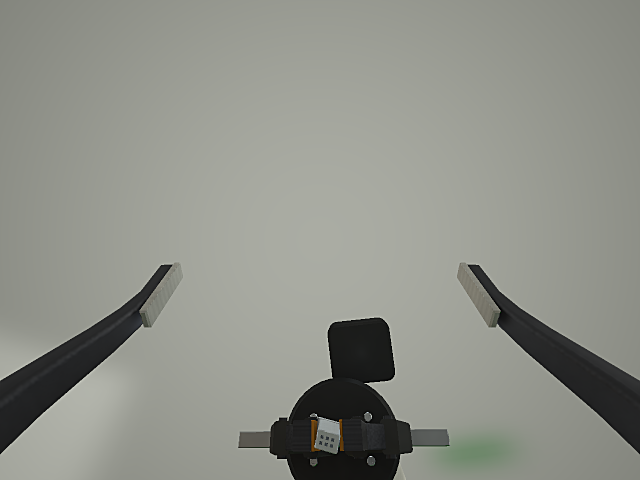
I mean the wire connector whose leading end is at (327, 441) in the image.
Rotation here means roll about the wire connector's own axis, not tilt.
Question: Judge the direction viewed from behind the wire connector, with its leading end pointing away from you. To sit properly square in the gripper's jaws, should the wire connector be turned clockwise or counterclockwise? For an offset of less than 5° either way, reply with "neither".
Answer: clockwise
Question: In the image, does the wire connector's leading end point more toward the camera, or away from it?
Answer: toward
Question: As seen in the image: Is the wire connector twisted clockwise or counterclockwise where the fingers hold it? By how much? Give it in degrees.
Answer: clockwise, 15.6°
